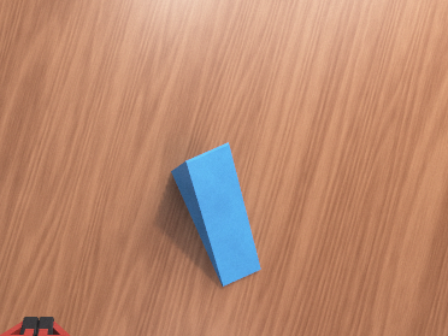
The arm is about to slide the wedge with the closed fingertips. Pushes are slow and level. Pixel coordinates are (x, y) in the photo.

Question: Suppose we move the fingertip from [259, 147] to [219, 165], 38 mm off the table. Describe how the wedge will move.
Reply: It slides, and turns counterclockwise by about 15° (seen from above).
